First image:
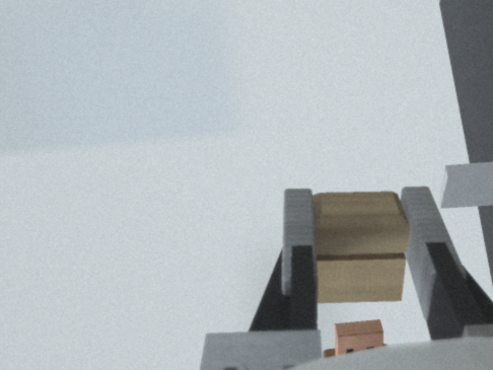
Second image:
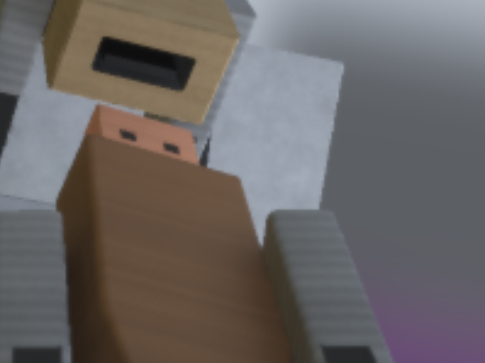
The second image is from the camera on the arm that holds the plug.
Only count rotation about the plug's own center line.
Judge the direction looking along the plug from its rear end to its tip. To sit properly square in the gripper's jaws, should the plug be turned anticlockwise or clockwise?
anticlockwise
